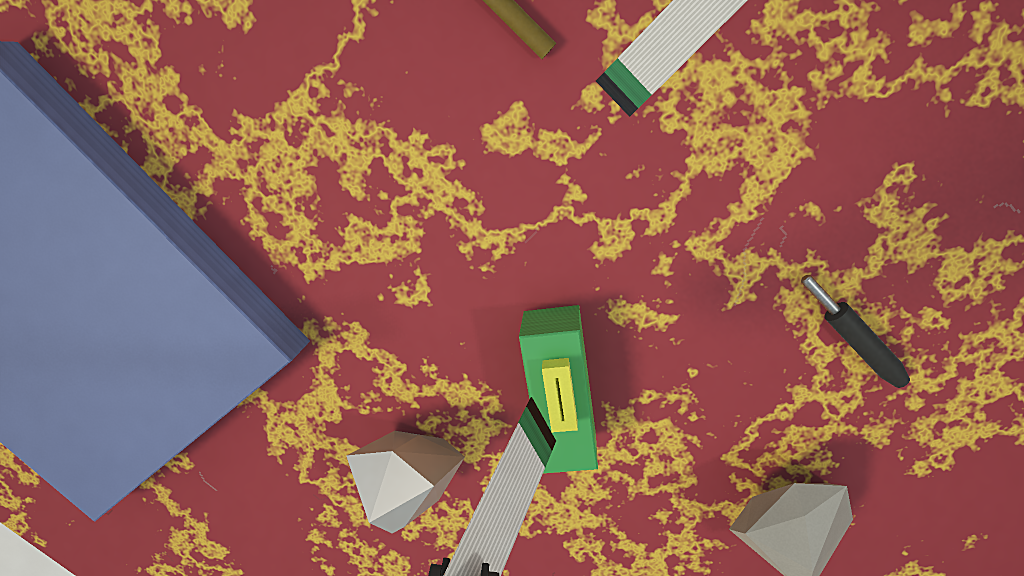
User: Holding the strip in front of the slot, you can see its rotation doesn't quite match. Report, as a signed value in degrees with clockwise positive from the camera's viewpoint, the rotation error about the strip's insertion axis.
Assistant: -15 degrees
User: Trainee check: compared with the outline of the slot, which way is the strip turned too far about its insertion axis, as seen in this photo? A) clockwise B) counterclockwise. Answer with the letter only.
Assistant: B
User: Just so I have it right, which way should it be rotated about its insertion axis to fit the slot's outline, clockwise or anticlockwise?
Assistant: Clockwise
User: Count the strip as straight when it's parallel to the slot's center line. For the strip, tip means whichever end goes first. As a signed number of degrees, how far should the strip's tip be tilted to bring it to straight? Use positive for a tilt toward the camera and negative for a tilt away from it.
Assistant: -15°
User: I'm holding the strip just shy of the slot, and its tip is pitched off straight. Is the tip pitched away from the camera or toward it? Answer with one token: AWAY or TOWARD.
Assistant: TOWARD
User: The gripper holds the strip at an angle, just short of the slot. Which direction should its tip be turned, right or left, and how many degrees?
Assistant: Left, 16 degrees
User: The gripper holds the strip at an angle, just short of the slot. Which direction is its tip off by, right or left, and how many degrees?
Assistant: Right, 16 degrees
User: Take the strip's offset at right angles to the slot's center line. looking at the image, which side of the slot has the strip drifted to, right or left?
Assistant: left
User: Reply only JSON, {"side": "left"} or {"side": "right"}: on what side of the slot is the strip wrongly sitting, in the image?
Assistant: {"side": "left"}
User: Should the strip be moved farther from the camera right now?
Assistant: Yes
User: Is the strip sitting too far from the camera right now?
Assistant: No
